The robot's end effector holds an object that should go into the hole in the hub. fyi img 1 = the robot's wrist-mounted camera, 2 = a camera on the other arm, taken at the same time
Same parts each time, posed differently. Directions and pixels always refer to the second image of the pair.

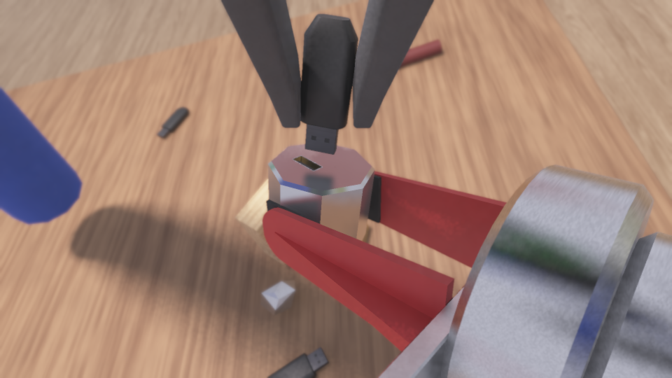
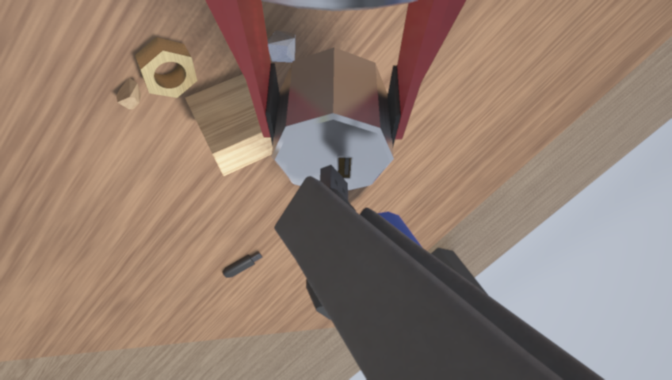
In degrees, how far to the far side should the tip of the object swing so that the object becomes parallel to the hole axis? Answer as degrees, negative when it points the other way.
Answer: -2
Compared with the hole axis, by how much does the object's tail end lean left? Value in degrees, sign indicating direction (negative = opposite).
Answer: 0
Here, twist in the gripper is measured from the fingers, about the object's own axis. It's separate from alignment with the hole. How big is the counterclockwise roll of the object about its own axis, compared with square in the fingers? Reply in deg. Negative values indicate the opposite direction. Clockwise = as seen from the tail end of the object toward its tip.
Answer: -14
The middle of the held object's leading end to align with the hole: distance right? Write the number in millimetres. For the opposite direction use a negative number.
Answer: 3.5
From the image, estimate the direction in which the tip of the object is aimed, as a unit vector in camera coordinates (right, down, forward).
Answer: [0.01, -0.79, 0.62]

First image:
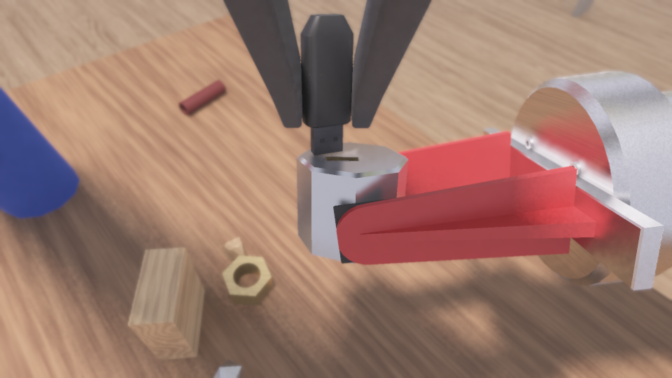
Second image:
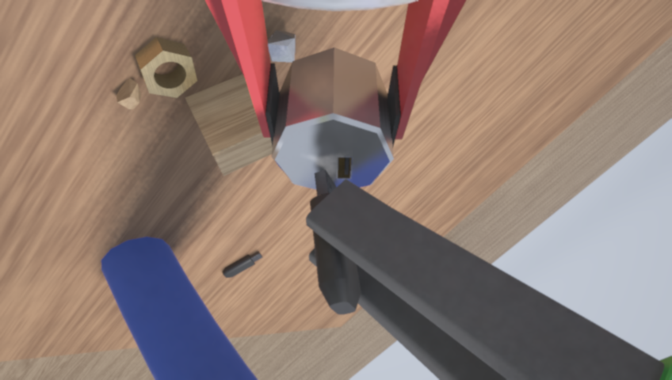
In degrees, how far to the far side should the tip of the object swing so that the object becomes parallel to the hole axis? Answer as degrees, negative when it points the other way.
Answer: 0
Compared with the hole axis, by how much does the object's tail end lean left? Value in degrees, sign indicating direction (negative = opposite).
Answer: -7
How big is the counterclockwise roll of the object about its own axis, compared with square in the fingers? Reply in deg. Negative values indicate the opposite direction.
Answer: 21
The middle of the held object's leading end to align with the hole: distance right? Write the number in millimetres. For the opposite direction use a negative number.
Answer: 6.9
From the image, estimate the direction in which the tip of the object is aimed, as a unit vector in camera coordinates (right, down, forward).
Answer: [-0.12, -0.81, 0.57]
